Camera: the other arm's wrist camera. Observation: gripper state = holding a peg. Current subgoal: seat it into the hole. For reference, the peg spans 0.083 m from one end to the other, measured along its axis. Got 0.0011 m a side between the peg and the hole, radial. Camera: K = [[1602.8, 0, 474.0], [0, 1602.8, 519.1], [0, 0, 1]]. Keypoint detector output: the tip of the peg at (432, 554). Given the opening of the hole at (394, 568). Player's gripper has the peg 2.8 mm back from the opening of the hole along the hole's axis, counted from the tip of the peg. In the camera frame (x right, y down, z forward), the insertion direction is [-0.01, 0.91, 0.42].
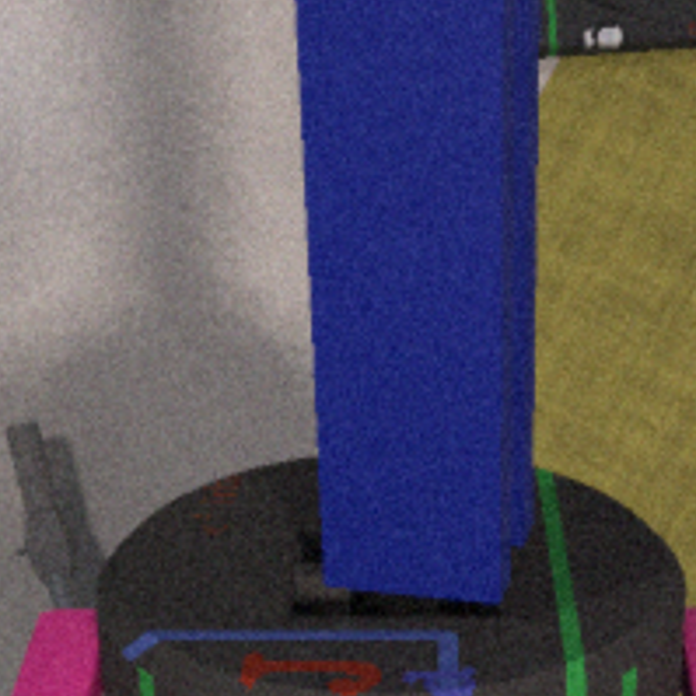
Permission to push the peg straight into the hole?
Not yet. Roll the peg 13° counterclockwise, as seen from its tail end. Shift the peg 3.5 mm left and 2.7 mm away from the camera. Then guide it straight in.
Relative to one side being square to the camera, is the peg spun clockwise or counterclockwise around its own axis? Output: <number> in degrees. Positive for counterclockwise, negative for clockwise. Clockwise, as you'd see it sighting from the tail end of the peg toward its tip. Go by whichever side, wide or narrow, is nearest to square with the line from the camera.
-14
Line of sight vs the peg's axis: 62°
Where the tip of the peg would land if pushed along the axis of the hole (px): (432, 581)
